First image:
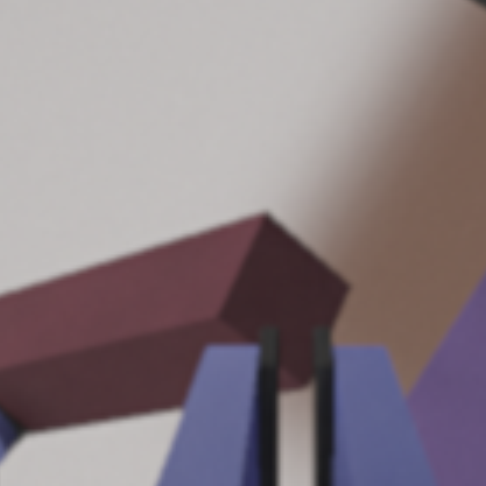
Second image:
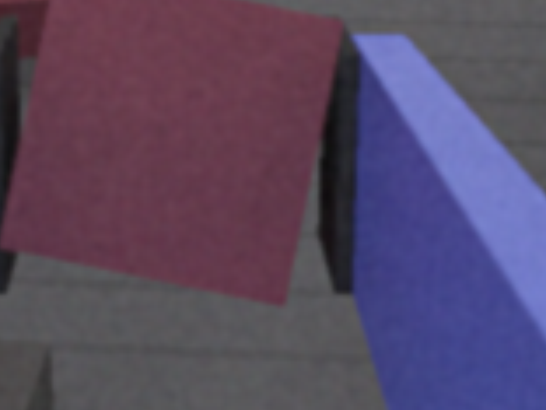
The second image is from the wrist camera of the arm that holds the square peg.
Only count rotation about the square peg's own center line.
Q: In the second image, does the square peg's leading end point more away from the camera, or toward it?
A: away
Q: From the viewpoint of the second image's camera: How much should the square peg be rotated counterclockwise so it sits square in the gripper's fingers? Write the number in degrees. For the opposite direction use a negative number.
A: +12
